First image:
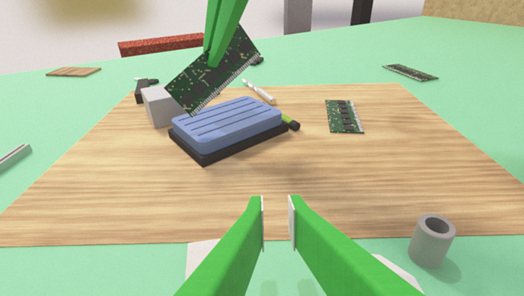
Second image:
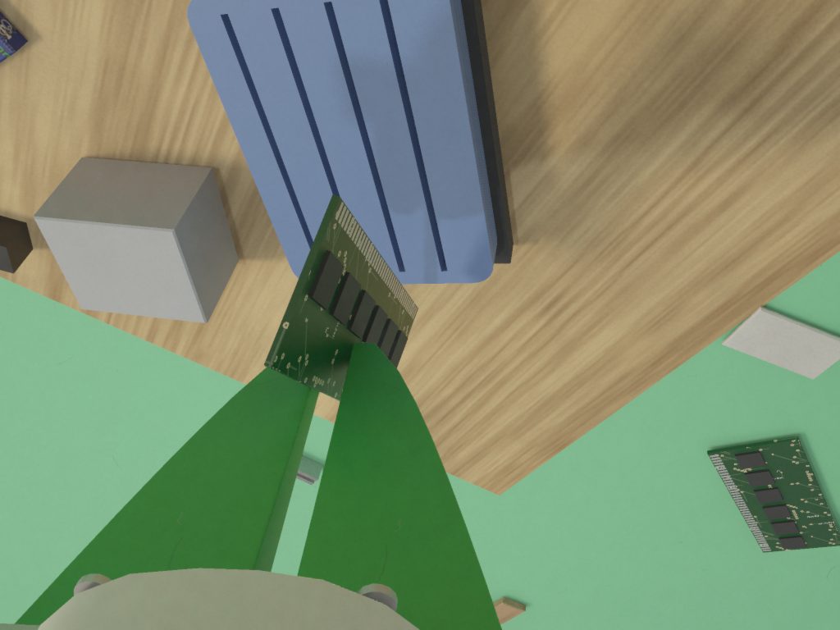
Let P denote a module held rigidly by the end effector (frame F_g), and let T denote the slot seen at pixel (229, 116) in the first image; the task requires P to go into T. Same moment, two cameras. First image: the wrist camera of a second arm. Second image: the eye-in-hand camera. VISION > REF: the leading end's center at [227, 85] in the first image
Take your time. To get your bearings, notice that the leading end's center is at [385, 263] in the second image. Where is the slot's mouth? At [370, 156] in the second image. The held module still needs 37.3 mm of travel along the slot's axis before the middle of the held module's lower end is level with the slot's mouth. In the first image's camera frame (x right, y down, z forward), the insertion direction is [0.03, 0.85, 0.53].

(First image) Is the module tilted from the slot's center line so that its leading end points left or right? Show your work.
Leading end at [227, 85]
30 mm back along its center line: [205, 58]
If it were straight, that would be at [223, 51]
The difference has a component of 19.3 px left
At about 1.18 px/mm, that's 19.3 / 1.18 = 16.4 mm
Its tail end leans asin(16.4 / 30) = 33° that way, so its leading end points right
Final answer: Right
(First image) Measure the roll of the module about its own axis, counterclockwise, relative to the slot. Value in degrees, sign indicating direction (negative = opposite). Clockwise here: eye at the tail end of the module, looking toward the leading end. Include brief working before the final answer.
Across its leading end, its midline runs from [193, 116] to [259, 56]
Matched to the slot, that would run from [195, 117] to [255, 56]
So it's rolled about 9° clockwise
Final answer: -9
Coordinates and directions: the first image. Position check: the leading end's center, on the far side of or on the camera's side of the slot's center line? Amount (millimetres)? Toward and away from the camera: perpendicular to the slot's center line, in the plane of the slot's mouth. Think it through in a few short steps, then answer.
The first image: leading end at [227, 85], slot at [229, 116]
The second image: leading end at [385, 263], slot at [370, 156]
Let g be the gap along the axis, d the offset away from the first image's camera, and s the offset to the right in the first image
s ≈ 0.4 mm
In the first image it looks 28.4 mm out along the axis: 0.9 g + 0.43 d = 28.4
In the second image it looks 12.6 mm across the axis (right is positive): -1.0 d = 12.6
Solving: g = 37.6 mm, d = -12.6 mm
Final answer: Camera's side, 12.6 mm
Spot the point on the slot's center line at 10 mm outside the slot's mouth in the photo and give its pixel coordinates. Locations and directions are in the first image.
[228, 107]
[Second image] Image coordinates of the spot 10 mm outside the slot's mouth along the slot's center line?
[362, 178]
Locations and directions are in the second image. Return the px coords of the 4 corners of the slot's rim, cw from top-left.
[325, 9], [333, 8], [404, 268], [398, 268]
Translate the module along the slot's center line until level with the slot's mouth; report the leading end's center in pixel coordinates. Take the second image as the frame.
[413, 172]
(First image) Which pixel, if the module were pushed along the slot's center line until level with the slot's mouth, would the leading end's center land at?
[230, 122]
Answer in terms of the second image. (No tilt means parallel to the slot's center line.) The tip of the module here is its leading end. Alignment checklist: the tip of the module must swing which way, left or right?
left
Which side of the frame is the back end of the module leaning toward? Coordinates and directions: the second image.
Left
